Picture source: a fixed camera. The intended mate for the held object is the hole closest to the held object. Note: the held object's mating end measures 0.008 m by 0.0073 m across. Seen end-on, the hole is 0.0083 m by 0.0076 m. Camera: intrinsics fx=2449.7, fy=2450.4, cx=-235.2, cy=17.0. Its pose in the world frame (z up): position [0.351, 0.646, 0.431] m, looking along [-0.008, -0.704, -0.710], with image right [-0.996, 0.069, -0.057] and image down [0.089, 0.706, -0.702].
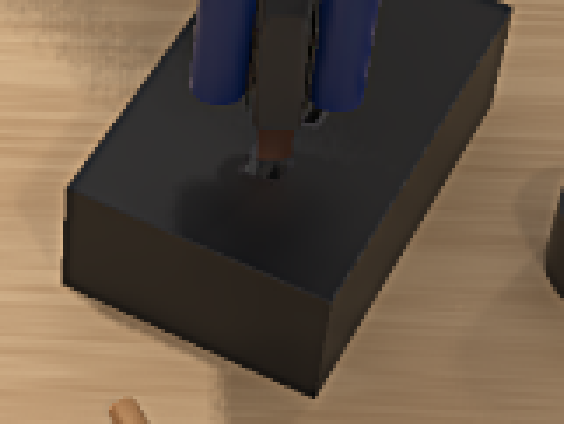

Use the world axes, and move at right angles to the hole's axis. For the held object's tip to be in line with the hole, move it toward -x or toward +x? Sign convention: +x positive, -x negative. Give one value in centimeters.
+0.16

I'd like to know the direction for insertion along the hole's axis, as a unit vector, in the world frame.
[0.00, 0.00, -1.00]

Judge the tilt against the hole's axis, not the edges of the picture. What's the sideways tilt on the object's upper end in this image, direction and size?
Left, 2°

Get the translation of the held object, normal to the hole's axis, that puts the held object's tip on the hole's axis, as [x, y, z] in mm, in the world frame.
[1.6, 2.3, 0.0]

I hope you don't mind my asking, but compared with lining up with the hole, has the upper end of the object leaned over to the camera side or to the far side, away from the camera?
Camera side

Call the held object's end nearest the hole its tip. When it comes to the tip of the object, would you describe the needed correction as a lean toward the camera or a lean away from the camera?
Toward

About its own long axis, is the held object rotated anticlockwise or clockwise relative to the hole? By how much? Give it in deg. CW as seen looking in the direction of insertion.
Can't tell exactly from this view: probably between 21° anticlockwise and 50° anticlockwise. I'd look again from closer, or from another side.

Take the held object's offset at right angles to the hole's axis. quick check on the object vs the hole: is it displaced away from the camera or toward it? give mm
away from the camera, 2.7 mm

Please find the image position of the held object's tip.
(274, 145)

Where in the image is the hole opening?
(267, 164)

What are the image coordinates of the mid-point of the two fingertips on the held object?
(275, 94)

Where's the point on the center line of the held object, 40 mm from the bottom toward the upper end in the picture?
(283, 21)

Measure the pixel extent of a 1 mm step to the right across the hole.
4.8

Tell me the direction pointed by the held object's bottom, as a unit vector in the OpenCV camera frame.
[0.11, 0.66, 0.74]

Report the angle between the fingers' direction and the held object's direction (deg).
4°

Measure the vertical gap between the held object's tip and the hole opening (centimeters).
0.31 cm
